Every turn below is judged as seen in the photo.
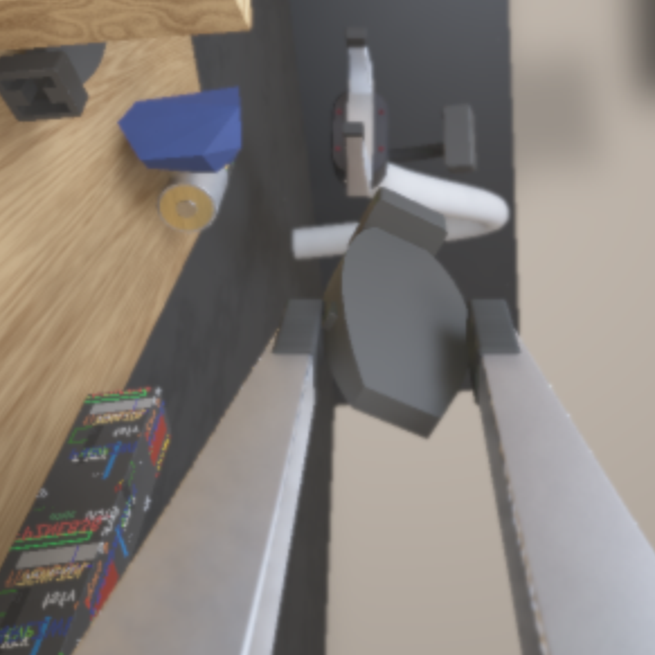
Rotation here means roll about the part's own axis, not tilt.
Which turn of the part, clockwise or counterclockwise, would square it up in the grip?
counterclockwise
